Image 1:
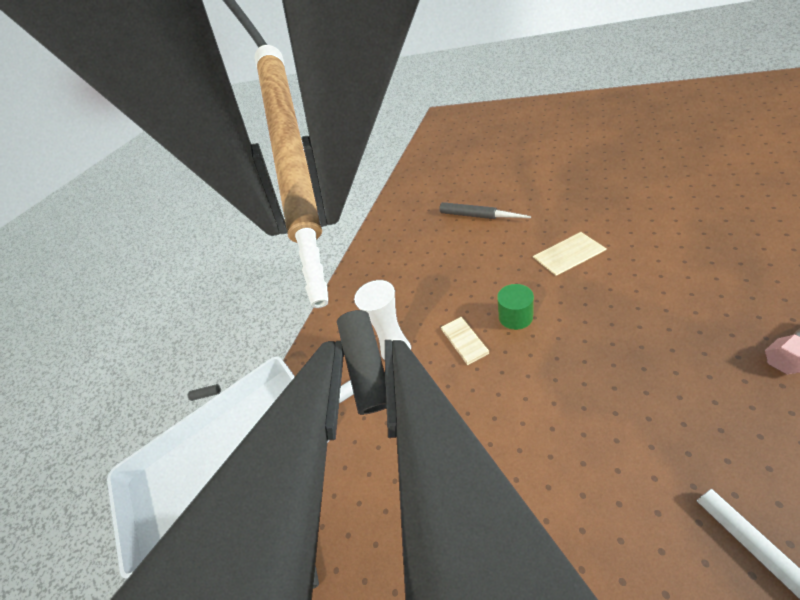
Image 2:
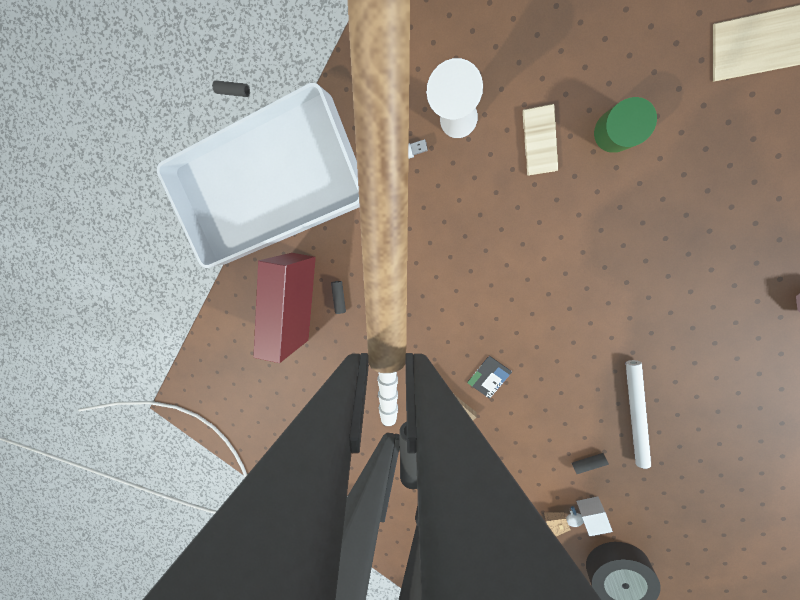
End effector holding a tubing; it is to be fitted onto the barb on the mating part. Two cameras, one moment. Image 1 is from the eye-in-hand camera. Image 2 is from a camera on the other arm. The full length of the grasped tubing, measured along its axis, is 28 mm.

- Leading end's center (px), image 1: (352, 317)
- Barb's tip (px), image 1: (319, 303)
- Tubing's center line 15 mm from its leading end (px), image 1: (364, 364)
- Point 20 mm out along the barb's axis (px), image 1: (332, 365)
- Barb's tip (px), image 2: (388, 419)
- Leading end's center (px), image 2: (413, 430)
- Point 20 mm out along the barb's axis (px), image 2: (389, 456)
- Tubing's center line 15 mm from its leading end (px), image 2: (413, 457)
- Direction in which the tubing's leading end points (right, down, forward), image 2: [-0.01, -0.84, -0.55]
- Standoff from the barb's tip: 6.6 mm
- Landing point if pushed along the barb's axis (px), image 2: (413, 418)
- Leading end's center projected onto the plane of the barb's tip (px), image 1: (348, 298)
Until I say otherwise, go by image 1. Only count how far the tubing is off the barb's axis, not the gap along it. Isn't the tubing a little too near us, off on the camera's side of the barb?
No
